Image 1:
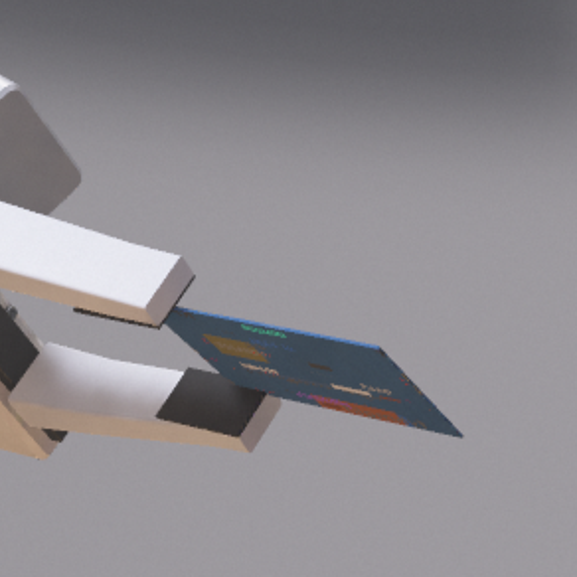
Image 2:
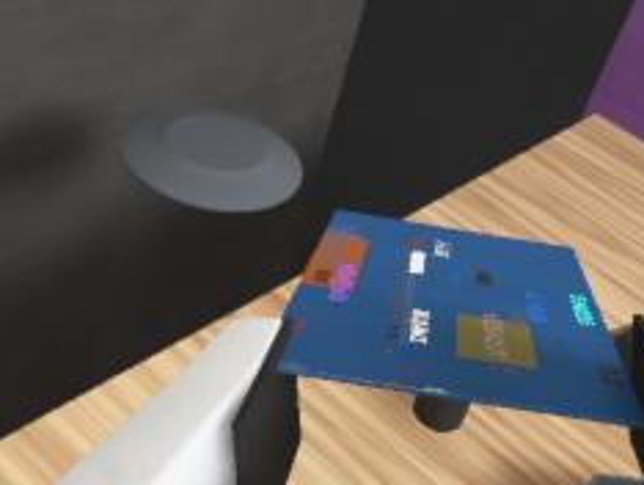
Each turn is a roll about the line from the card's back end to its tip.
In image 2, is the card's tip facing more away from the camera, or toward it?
away
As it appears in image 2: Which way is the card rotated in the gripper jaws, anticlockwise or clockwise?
clockwise
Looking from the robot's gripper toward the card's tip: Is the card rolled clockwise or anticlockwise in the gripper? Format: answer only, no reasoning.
clockwise
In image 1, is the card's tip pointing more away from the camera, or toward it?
toward
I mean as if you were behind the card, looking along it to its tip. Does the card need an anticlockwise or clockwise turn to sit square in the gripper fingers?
anticlockwise
